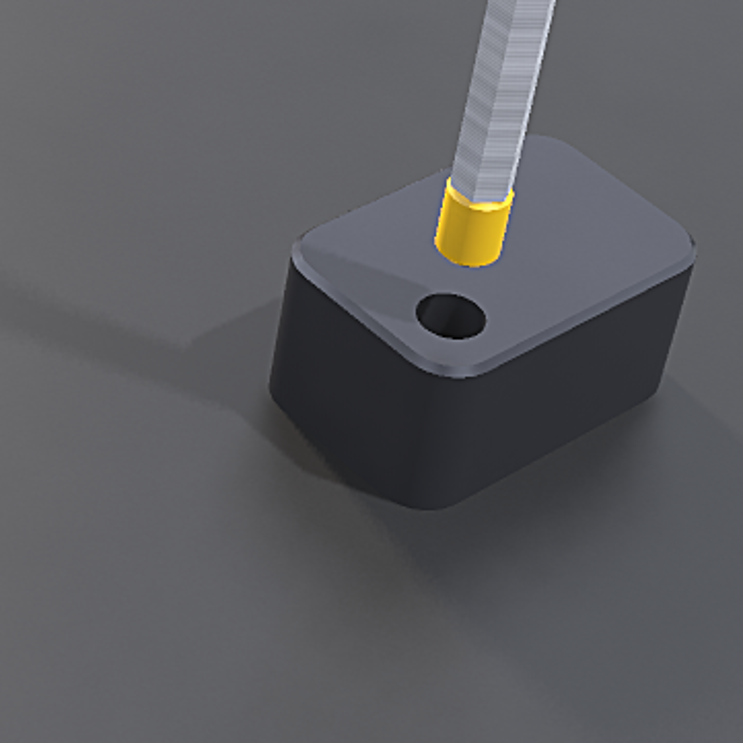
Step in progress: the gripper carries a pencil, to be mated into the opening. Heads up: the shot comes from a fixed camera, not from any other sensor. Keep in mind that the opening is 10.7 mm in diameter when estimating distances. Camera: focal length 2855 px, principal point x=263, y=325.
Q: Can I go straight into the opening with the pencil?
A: Yes. It's lined up and straight, so guide it straight in.
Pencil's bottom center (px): x=466, y=250
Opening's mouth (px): x=450, y=316
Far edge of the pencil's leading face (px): x=470, y=235
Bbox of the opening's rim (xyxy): [415, 293, 486, 339]
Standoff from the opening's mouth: 13 mm
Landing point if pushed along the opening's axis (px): x=452, y=316
